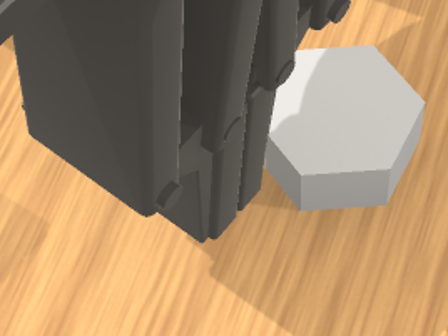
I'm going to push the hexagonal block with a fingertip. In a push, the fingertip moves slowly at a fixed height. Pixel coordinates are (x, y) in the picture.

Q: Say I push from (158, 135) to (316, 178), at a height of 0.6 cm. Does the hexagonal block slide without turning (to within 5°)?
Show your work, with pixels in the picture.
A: In the picture, it goes mostly right.
The center of mass is at (336, 127).
The push's line passes below the center of mass.
Pushing right, below the center of mass, turns it counterclockwise.
Answer: No
